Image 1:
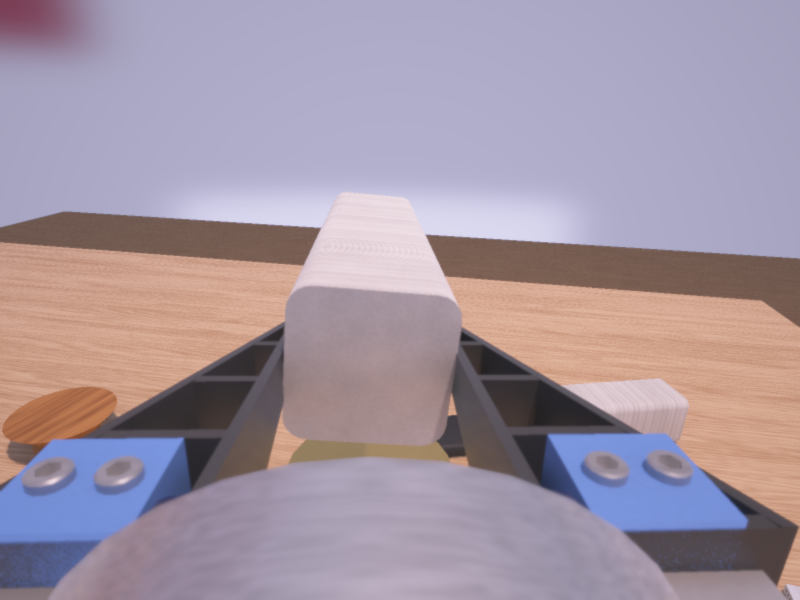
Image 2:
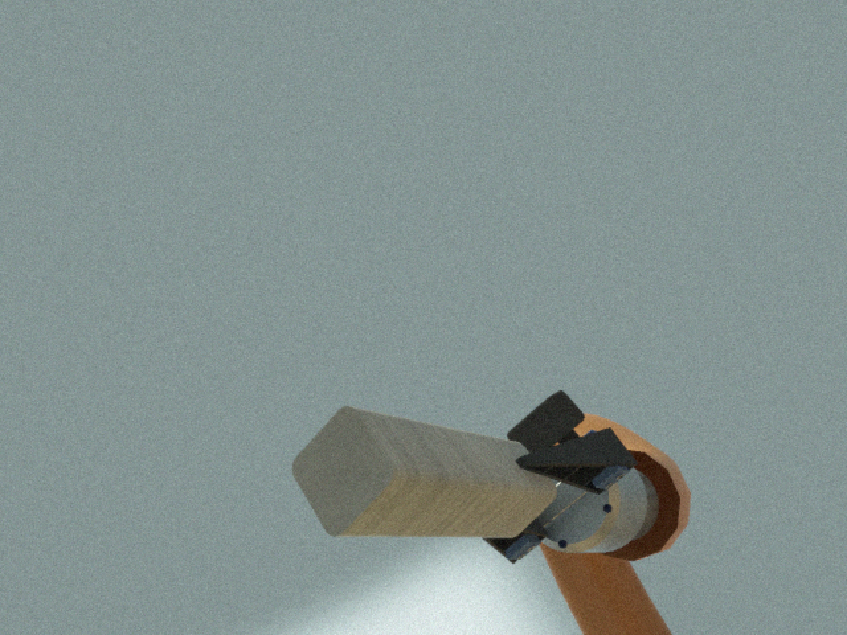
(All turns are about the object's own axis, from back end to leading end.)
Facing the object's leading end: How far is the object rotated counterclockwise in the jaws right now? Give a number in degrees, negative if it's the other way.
4.4
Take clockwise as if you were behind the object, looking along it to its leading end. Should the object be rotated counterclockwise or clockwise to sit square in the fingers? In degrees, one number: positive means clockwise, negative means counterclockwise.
-4.4
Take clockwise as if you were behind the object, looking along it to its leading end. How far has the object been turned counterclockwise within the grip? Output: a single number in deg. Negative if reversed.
-4.4
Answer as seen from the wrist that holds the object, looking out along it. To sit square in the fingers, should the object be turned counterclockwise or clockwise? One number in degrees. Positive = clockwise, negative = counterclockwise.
-4.4
